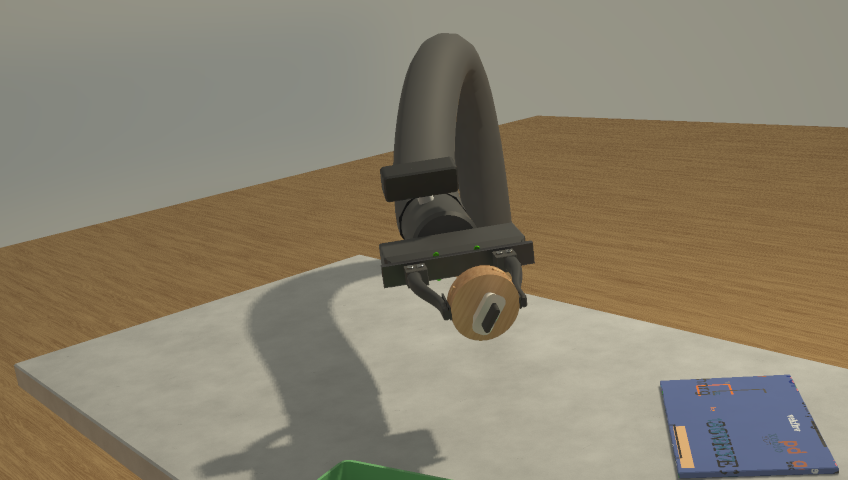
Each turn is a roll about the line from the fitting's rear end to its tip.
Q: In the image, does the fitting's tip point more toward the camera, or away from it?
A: toward
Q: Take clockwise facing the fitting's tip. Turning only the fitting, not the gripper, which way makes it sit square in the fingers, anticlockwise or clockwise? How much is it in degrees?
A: anticlockwise, 31.8°
